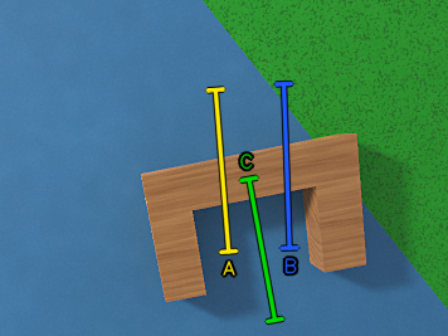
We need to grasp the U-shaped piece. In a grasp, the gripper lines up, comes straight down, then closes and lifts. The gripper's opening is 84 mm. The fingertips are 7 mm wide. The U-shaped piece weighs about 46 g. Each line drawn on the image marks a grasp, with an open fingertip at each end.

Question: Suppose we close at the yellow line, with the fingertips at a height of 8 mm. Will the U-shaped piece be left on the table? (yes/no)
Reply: no
